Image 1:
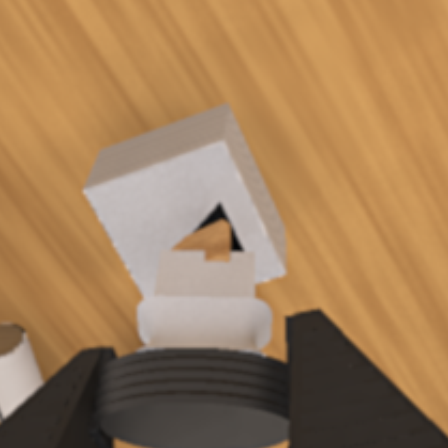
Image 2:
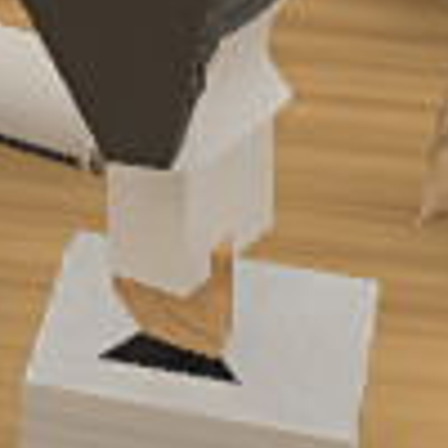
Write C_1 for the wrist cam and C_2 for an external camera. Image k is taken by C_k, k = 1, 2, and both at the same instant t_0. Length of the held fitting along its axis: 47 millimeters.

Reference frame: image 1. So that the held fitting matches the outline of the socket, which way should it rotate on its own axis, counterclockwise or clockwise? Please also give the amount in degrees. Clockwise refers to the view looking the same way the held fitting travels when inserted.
23° counterclockwise

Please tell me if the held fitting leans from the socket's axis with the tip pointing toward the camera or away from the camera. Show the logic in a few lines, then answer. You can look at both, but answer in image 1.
If it were straight, the held fitting would be seen about 32° from end-on
It's seen about 37° from end-on
Its tail end leans 37 - 32 = 5° away from the camera, so its tip points toward the camera
Final answer: toward

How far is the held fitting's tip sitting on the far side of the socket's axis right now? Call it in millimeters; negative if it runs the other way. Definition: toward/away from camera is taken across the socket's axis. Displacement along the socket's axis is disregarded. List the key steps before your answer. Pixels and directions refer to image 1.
Image 1: tip at [210, 236], socket at [215, 238]
Image 2: tip at [192, 335], socket at [173, 348]
Let g be the gap along the axis, d the offset away from image 1's camera, and s the offset to the right in image 1
s ≈ -0.9 mm
In image 1 it looks -0.2 mm out along the axis: 0.54 g + 0.84 d = -0.2
In image 2 it looks 1.5 mm out along the axis: 0.84 g + 0.3 d - 0.46 s = 1.5
Solving: g = 1.8 mm, d = -1.4 mm
Final answer: -1.4
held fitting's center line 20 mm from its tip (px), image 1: [205, 306]
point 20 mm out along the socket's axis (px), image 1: [208, 299]
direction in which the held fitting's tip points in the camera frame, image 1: [0.01, -0.49, 0.87]
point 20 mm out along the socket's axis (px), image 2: [190, 175]
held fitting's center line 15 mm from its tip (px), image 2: [191, 202]
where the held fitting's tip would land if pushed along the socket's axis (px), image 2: [190, 351]
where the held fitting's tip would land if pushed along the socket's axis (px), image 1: [211, 231]
